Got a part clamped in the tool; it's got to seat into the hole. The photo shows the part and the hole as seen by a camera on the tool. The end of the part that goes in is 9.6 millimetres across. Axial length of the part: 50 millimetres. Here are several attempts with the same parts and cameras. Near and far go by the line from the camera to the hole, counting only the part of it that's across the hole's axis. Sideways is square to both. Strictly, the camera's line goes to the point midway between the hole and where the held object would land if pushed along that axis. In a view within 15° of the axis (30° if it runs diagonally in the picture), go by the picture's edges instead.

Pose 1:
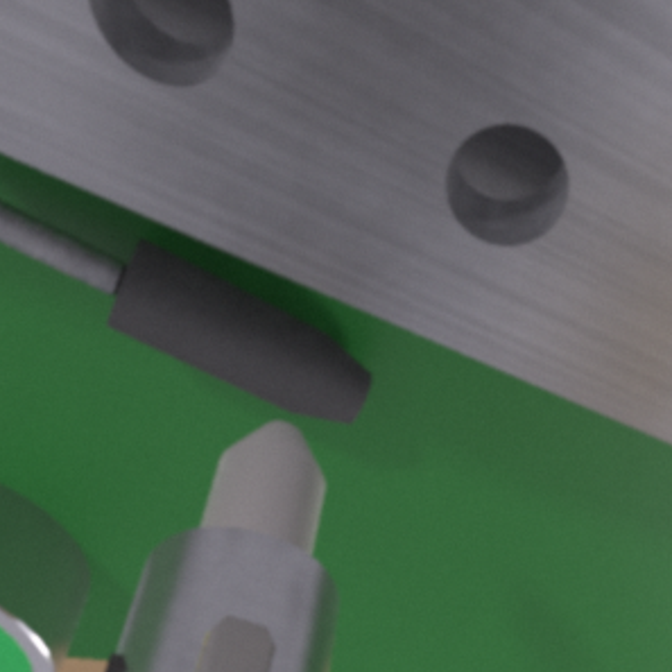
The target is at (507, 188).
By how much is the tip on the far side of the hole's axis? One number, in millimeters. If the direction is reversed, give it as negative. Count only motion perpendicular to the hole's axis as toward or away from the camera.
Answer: +26.6
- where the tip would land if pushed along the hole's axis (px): (288, 410)

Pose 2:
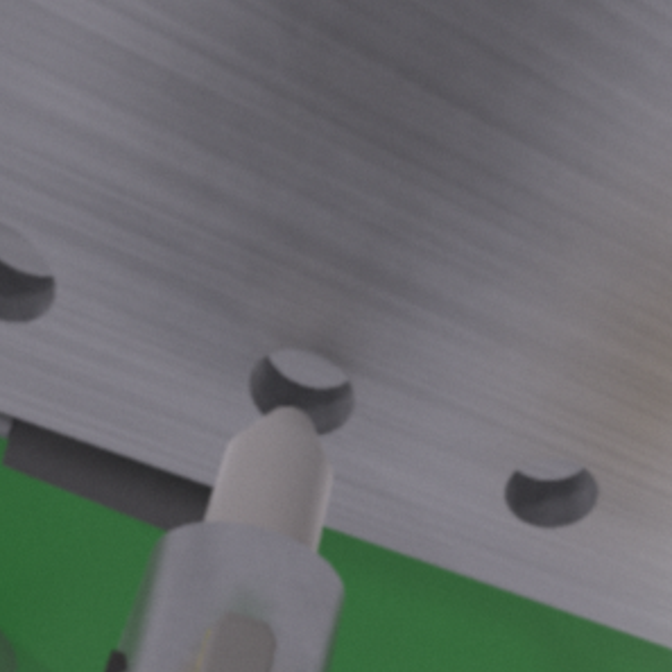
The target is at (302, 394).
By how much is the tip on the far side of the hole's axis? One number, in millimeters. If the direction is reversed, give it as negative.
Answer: +1.8
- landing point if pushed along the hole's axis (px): (295, 408)

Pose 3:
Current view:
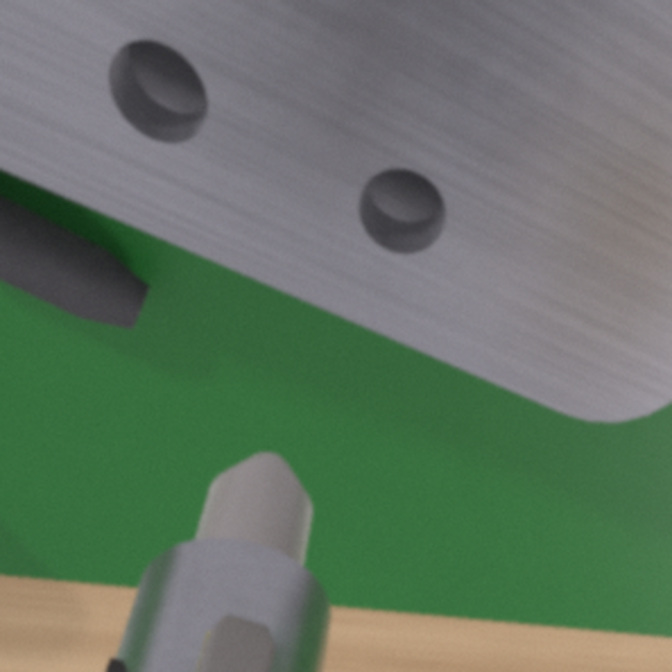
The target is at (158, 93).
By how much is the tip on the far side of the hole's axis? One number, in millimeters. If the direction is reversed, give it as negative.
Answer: +12.5
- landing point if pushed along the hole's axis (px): (314, 292)

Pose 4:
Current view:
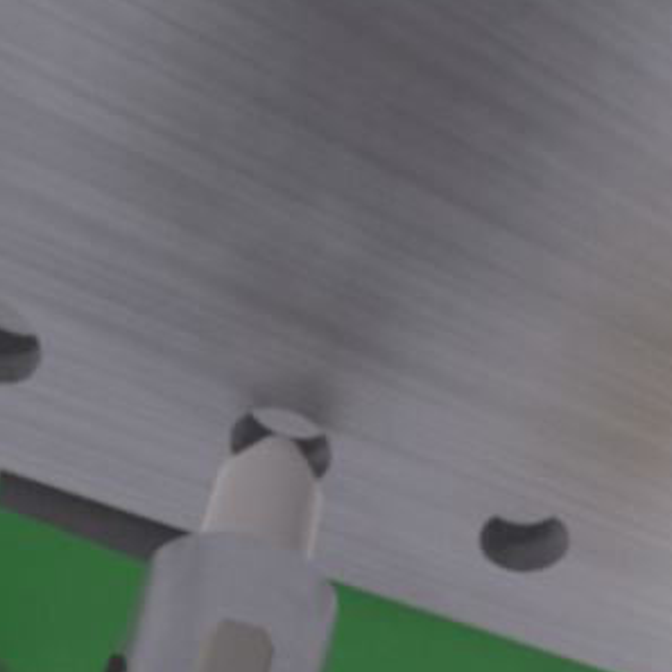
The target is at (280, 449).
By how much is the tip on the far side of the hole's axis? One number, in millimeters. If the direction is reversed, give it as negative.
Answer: 0.0
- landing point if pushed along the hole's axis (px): (280, 449)

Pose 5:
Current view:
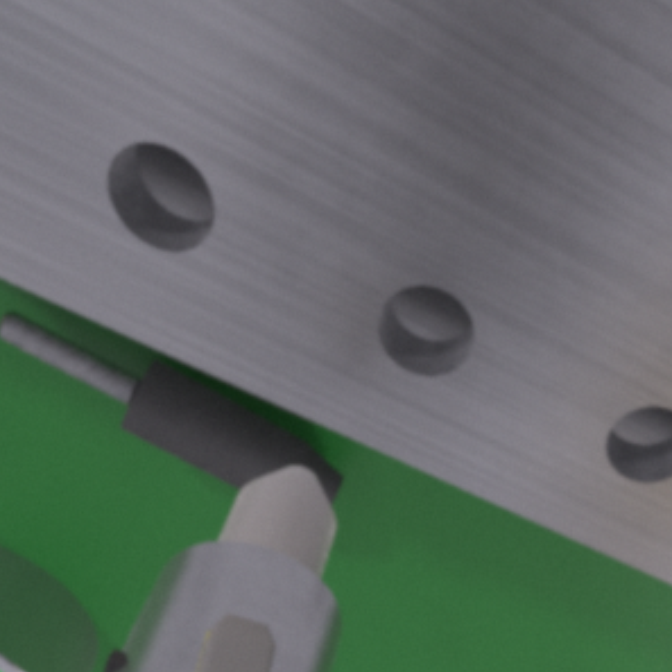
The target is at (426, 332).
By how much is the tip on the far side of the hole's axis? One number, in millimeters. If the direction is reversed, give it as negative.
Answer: +14.0
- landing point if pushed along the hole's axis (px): (323, 417)

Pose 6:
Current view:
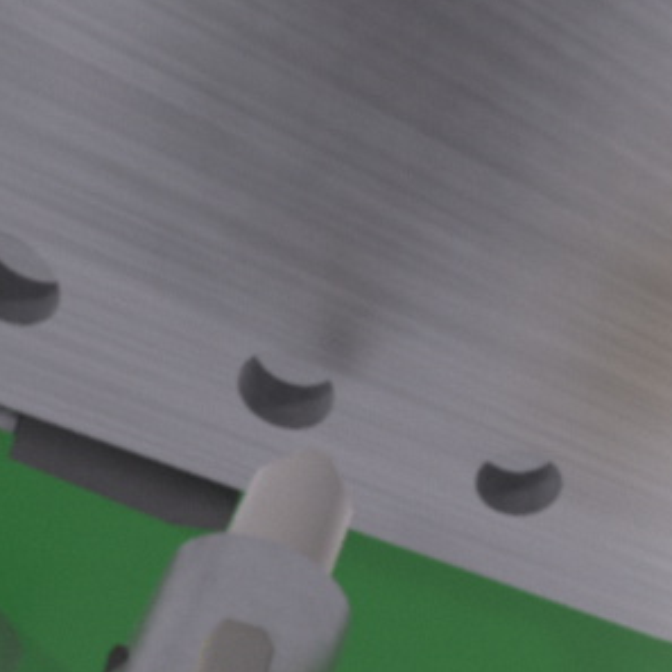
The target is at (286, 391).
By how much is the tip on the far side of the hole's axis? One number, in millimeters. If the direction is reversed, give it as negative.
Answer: +0.5
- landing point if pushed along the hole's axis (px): (329, 407)

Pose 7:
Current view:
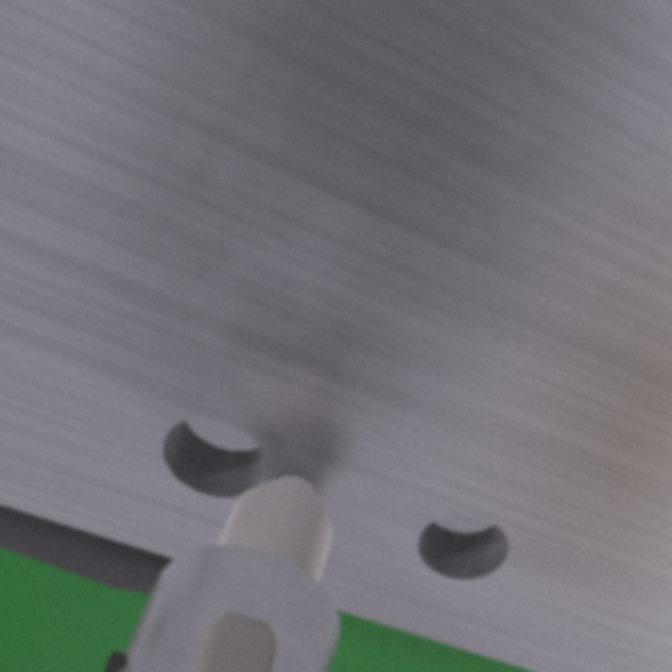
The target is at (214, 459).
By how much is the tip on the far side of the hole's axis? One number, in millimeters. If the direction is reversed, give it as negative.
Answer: +0.7
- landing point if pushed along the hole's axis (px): (296, 489)

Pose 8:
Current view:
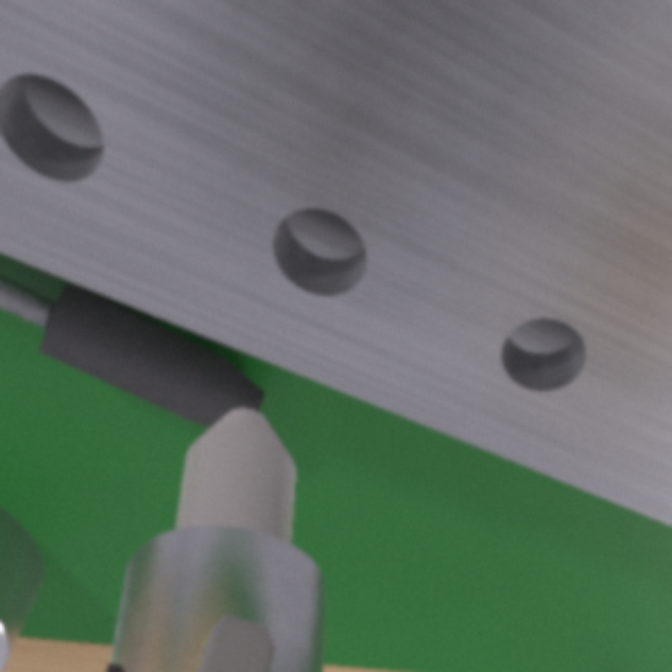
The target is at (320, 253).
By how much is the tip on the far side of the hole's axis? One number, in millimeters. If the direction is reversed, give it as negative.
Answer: +6.1
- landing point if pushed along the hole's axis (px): (284, 293)
